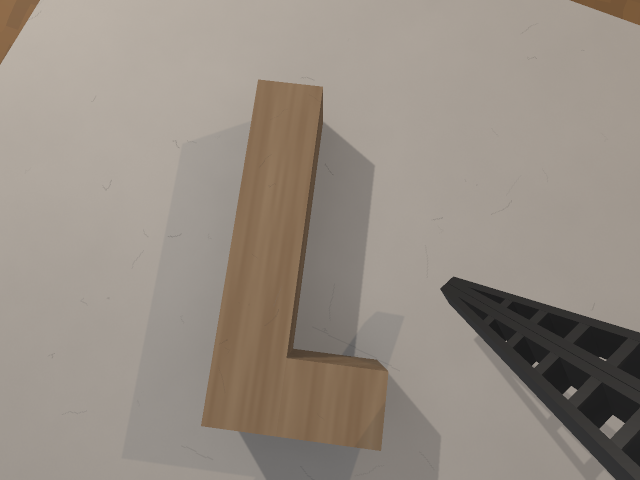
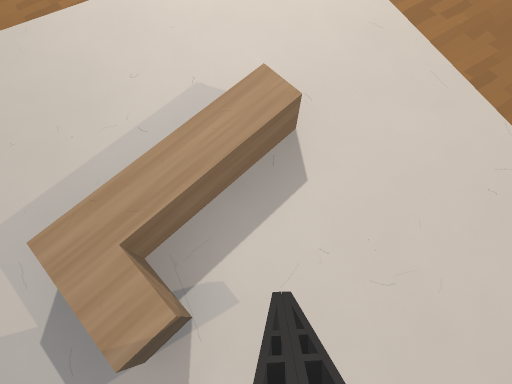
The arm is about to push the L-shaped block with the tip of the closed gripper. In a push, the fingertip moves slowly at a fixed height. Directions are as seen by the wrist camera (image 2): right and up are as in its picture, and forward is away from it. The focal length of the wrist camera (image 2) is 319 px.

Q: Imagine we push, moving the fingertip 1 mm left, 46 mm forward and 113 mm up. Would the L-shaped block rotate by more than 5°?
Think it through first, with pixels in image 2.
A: The push goes from (281, 301) to (273, 84).
In image 2, it goes mostly up.
The center of mass is at (174, 200).
The push's line passes right of the center of mass.
Pushing up, right of the center of mass, turns it counterclockwise.
Answer: Yes

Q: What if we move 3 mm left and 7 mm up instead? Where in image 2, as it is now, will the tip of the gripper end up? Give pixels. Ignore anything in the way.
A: (276, 286)
